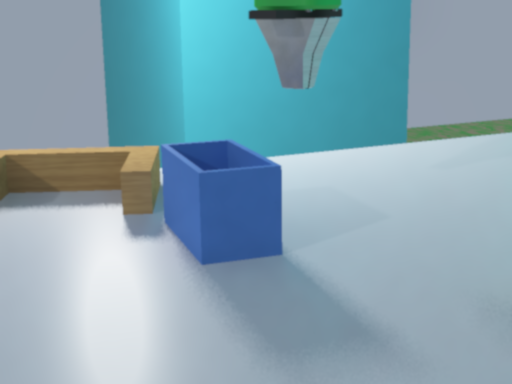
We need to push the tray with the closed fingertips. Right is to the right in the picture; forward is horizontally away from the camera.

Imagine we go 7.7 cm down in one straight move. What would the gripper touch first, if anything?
Nothing
